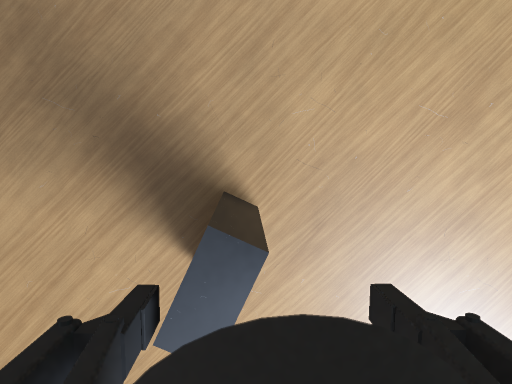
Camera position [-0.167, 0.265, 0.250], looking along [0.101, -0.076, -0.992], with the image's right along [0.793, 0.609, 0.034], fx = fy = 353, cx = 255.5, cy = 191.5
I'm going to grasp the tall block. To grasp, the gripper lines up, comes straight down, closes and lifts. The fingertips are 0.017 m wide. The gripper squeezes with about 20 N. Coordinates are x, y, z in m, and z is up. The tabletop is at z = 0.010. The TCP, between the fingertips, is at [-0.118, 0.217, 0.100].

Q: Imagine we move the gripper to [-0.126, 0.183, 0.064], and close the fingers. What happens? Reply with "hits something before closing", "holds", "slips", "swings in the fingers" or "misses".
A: slips

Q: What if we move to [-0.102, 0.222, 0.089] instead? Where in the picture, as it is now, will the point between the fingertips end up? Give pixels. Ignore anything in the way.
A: [296, 303]
